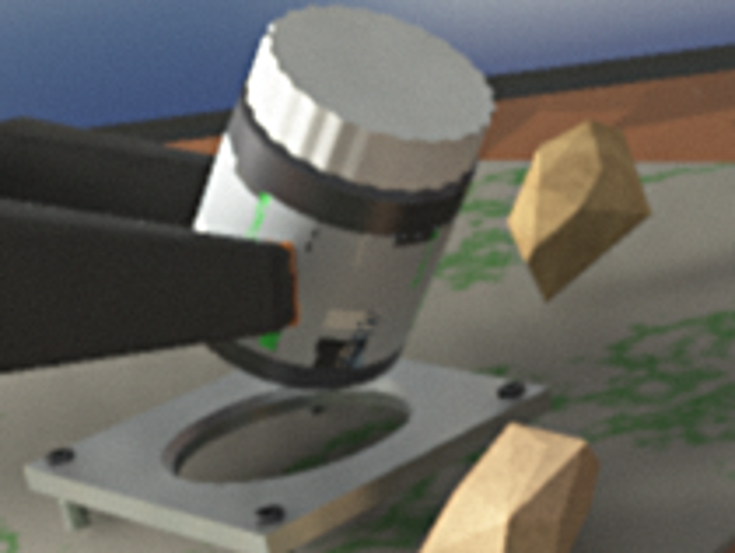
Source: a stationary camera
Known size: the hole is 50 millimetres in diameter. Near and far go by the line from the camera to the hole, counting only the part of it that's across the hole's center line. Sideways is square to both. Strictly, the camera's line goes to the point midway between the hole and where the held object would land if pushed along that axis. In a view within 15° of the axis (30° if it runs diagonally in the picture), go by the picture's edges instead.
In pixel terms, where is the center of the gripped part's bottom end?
[289, 321]

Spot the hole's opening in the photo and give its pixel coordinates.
[291, 428]

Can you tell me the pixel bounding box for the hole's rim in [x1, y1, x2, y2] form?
[171, 381, 408, 479]

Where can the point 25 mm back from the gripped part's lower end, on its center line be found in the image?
[323, 229]

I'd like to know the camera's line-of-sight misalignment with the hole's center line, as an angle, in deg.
69.7

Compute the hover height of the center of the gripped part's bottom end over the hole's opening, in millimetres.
24

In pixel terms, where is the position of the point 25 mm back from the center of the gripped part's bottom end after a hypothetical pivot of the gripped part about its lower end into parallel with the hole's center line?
[261, 209]

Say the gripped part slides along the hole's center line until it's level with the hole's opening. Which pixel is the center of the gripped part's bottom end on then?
[315, 425]

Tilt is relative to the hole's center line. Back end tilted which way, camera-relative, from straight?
Toward the camera.

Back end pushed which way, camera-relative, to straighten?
Away from the camera.

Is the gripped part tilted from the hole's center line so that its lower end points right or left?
Left

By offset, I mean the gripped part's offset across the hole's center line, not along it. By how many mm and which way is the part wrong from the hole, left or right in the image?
5 mm right

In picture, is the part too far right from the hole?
Yes

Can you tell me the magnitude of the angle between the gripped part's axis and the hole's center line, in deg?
34.9
